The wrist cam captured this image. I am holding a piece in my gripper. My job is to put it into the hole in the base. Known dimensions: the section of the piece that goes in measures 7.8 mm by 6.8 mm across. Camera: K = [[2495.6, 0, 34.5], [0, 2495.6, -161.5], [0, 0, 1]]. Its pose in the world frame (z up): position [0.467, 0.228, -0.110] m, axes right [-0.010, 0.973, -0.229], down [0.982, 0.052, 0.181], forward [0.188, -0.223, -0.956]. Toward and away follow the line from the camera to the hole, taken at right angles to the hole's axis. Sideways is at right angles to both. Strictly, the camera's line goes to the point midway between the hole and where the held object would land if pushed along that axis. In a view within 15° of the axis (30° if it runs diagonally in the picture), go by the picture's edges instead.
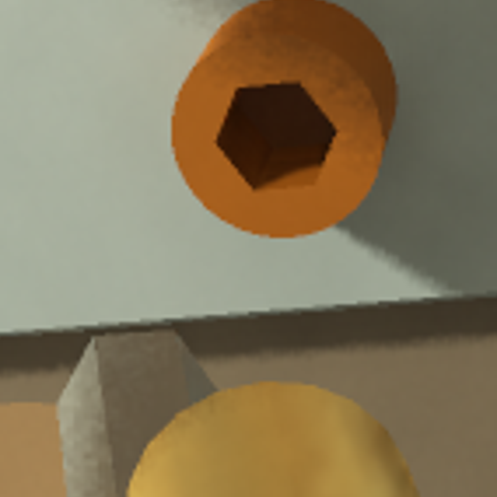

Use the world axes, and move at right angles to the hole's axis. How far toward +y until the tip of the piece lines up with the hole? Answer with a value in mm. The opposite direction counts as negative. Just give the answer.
1

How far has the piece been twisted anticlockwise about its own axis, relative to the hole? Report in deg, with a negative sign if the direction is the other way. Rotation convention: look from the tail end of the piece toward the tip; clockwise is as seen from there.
-7

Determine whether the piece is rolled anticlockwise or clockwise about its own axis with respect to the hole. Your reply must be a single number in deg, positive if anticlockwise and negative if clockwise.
-7

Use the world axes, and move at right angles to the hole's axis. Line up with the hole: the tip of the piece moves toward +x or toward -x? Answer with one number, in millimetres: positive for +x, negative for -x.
1

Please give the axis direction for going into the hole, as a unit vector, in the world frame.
[0.00, 0.00, -1.00]

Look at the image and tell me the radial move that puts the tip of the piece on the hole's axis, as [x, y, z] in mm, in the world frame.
[0.8, 0.6, 0.0]

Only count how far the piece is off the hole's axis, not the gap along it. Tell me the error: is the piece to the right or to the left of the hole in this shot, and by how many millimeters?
To the left, 1 millimeter

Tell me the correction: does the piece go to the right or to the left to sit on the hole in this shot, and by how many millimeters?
To the right, 1 millimeter

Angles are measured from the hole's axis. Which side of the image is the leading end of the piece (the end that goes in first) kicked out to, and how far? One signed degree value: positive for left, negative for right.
16°

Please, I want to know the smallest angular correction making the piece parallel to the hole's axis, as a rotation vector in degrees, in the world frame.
[16, -3, 0]

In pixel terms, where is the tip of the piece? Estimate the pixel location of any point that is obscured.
[137, 393]

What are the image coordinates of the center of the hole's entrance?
[275, 136]

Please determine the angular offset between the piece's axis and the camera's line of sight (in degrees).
27 degrees

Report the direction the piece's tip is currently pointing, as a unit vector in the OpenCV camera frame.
[-0.04, -0.24, 0.97]

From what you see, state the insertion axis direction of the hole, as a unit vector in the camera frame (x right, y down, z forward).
[0.23, -0.18, 0.96]

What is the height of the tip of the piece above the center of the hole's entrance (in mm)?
45 mm

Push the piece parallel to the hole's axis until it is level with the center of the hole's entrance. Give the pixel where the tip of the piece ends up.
[267, 123]
